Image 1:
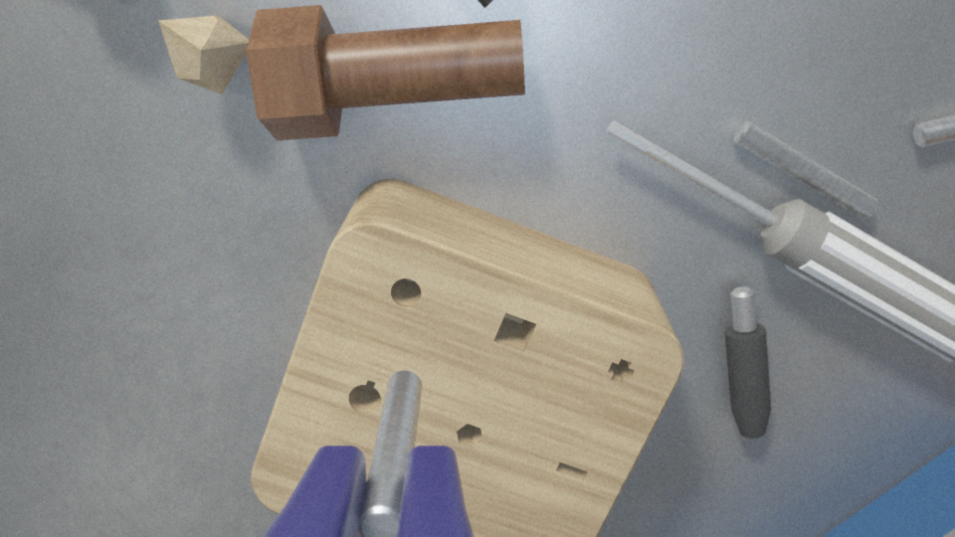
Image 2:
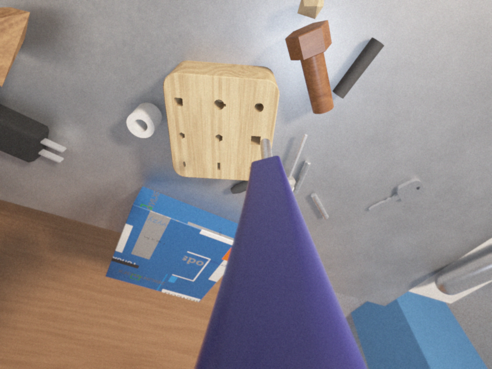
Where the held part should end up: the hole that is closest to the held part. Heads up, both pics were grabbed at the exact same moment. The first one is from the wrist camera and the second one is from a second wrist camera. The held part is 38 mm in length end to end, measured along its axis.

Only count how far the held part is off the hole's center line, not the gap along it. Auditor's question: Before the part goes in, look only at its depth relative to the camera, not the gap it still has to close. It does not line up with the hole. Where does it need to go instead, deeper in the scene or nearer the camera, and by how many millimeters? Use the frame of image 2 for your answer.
Nearer the camera, 4 mm
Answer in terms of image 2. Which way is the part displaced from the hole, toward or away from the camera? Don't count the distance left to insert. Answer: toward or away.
away
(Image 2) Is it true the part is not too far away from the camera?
No
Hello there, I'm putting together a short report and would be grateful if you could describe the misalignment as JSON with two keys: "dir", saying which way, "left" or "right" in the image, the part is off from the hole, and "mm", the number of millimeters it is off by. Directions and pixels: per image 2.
{"dir": "right", "mm": 1}
